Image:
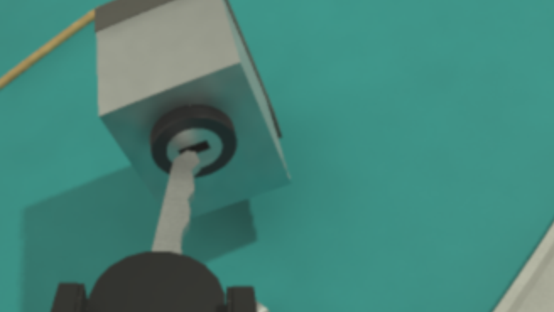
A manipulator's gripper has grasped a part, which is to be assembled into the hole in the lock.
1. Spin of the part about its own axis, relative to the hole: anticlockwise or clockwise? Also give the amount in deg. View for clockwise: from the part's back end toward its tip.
clockwise, 21°
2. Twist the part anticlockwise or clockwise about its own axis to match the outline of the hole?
anticlockwise
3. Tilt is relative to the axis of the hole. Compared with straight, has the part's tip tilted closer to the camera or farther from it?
Farther from the camera.
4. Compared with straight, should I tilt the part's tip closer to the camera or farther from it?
Closer to the camera.
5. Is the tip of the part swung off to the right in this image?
Yes.
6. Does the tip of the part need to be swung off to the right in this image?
No.
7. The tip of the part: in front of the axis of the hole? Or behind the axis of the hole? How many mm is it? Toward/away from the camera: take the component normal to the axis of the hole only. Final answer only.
0 mm
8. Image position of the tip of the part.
(190, 155)
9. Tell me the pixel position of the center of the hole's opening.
(194, 149)
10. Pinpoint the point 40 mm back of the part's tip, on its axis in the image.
(158, 302)
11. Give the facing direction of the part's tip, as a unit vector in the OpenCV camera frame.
[0.13, -0.78, 0.61]
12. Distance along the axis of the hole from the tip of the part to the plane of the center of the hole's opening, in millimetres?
2 mm
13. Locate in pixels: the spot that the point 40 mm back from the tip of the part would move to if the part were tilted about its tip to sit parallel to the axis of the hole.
(216, 305)
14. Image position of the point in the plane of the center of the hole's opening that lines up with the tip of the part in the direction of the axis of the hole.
(189, 150)
